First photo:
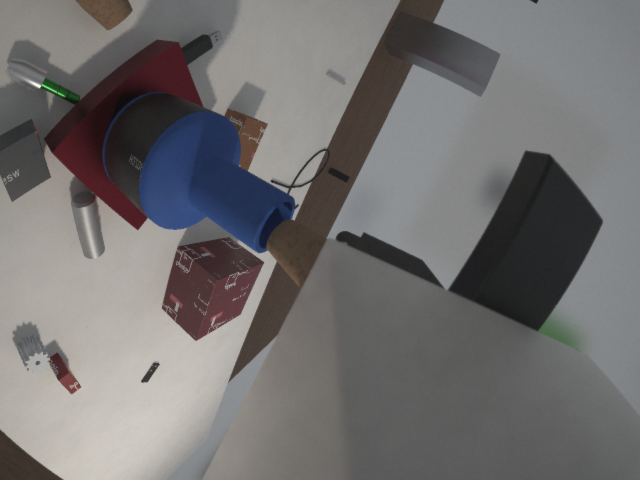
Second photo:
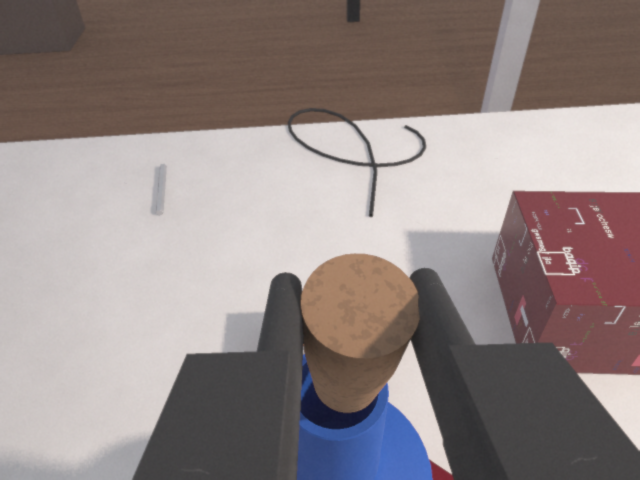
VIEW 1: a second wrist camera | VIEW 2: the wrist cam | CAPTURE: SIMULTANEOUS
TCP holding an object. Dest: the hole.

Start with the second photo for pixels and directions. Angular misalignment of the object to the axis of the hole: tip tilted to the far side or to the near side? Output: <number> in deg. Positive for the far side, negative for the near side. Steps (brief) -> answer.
If it were straight, the object would be seen about 31° from end-on
It's seen about 22° from end-on
Its tail end leans 31 - 22 = 9° to the near side, so its tip points to the far side
Final answer: 9
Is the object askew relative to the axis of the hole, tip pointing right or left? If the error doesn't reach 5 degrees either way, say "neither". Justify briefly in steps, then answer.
Tip at (346, 379)
30 mm back along its center line: (354, 333)
If it were straight, that would be at (348, 315)
The difference has a component of 6.7 px right
At about 4.06 px/mm, that's 6.7 / 4.06 = 1.7 mm
Its tail end leans asin(1.7 / 30) = 3° that way, so its tip points left
Final answer: neither
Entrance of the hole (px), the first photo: (276, 225)
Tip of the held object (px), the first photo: (281, 236)
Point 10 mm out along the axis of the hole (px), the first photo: (293, 236)
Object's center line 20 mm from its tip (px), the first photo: (312, 261)
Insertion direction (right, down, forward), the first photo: [-0.83, -0.51, 0.22]
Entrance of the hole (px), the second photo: (335, 388)
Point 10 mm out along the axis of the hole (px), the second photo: (335, 370)
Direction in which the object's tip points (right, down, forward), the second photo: [-0.03, 0.60, 0.80]
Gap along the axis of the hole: 4.9 mm
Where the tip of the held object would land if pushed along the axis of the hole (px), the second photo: (345, 388)
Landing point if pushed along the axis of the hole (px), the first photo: (273, 230)
